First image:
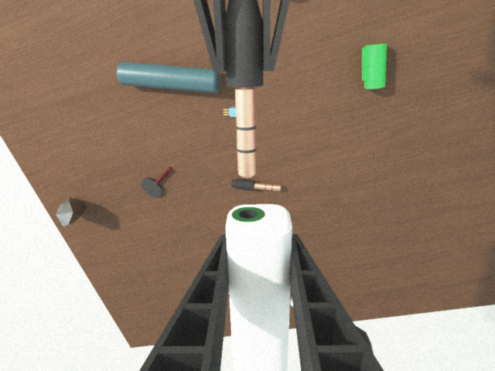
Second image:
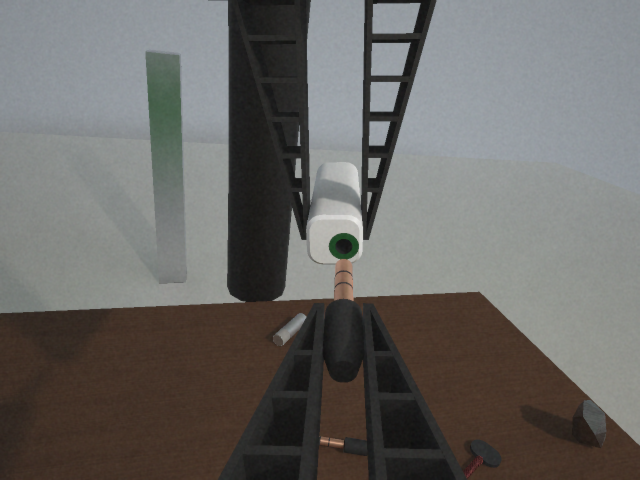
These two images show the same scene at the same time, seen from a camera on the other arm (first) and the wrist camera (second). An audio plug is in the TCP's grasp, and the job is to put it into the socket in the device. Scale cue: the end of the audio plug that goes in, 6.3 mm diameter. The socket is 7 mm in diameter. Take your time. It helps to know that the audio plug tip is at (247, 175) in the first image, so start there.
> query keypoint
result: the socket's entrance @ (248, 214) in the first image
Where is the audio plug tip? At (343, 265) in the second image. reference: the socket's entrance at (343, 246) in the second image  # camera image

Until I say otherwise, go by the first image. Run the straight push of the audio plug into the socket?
Yes. It's lined up and straight, so slide it straight in.
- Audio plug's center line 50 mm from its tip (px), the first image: (243, 13)
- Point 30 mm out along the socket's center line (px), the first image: (246, 132)
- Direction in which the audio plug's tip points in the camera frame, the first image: [0.02, 0.93, 0.37]
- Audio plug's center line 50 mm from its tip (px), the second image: (343, 359)
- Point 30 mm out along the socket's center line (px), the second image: (343, 287)
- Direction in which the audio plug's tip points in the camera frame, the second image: [0.03, -0.45, 0.89]
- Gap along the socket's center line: 15 mm
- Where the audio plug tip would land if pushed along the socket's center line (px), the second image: (343, 246)
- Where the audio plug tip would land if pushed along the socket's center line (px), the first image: (248, 214)
